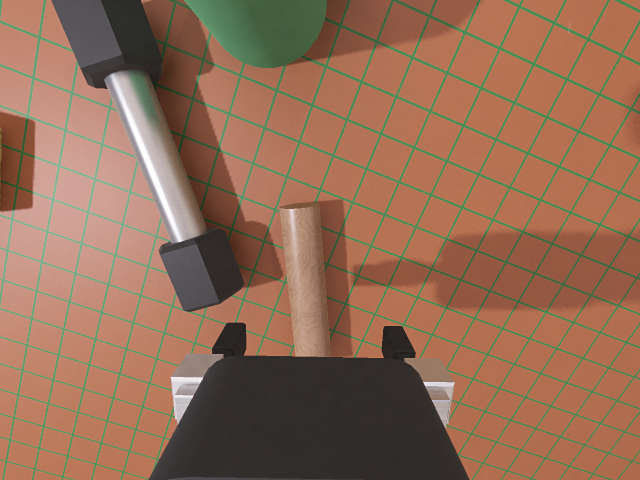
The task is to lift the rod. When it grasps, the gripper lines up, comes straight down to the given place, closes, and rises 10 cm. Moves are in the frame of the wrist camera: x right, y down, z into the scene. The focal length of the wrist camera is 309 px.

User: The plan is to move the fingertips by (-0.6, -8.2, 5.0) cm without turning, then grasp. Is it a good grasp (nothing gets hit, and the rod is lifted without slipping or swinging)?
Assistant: No.

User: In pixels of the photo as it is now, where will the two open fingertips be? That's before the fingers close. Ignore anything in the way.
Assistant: (255, 191) and (358, 194)

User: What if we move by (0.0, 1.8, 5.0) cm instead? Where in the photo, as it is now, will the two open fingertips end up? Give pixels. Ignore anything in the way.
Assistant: (264, 339) and (367, 341)

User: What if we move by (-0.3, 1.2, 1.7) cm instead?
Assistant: (248, 347) and (370, 349)

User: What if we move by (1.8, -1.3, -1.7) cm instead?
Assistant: (276, 320) and (428, 323)

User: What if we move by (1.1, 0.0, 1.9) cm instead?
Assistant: (272, 325) and (393, 328)
